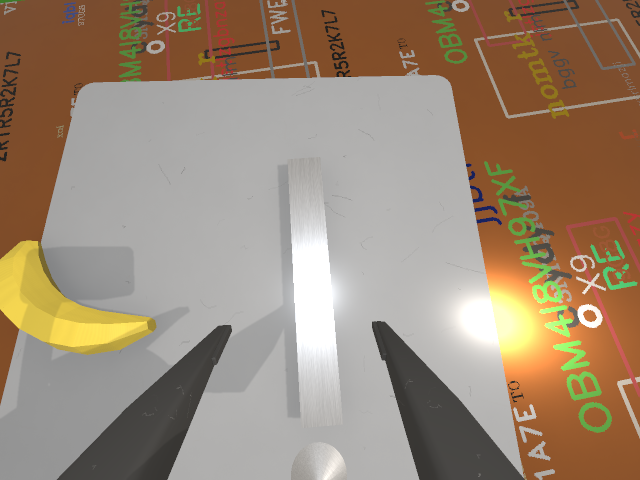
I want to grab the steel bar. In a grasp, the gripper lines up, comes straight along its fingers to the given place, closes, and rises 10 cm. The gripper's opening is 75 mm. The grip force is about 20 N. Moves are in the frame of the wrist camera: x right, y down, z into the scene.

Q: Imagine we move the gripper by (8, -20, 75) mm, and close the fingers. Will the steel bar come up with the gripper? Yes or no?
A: Yes
